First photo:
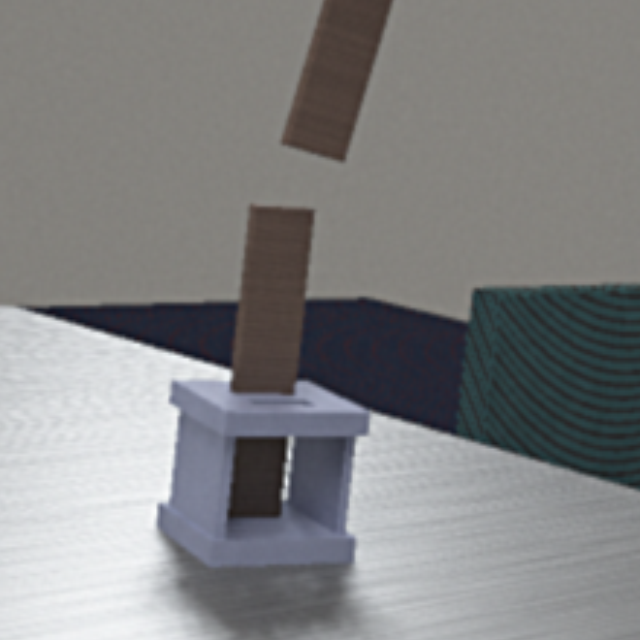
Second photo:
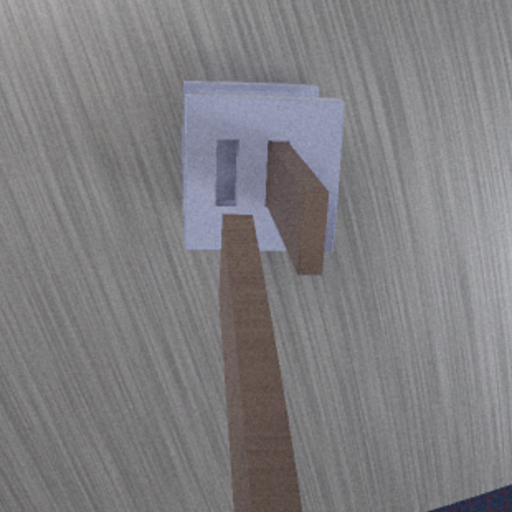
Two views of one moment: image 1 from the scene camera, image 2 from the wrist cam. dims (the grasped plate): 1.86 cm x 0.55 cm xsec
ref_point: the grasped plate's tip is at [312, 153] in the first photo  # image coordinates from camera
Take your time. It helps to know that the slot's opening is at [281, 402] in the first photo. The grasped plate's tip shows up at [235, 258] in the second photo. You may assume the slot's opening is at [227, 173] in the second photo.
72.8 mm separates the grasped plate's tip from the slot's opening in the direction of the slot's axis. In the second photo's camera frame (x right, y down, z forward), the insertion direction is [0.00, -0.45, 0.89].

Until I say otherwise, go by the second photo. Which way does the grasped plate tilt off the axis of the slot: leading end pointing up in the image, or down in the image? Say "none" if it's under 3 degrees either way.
Up

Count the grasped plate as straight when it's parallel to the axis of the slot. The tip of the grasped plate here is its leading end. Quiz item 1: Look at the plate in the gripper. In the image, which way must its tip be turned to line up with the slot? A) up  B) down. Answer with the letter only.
B

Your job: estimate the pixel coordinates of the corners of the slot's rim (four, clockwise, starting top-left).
[216, 139], [239, 139], [237, 206], [215, 206]

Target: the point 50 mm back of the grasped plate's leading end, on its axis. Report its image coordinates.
[258, 456]

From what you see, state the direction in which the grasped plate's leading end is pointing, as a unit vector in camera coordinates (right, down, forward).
[0.01, -0.62, 0.79]

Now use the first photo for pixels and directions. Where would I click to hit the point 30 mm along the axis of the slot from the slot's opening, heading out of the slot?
[292, 299]

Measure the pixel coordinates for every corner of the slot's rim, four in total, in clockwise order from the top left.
[246, 400], [307, 400], [316, 405], [254, 404]

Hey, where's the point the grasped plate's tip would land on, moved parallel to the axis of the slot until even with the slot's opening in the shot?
[284, 405]

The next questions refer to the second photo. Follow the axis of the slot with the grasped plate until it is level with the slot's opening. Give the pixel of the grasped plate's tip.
[213, 171]

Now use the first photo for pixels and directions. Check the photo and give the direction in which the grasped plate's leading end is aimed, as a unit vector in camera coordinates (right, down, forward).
[-0.28, 0.96, -0.07]

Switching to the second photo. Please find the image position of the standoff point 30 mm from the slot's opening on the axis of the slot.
[236, 201]

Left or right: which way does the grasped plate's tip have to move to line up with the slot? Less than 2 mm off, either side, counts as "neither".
Right

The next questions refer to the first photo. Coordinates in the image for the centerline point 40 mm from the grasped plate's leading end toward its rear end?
[352, 19]

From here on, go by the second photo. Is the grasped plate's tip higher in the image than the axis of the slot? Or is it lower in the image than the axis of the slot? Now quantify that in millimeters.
Higher, 1 mm

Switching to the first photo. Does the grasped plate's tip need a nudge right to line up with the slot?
No
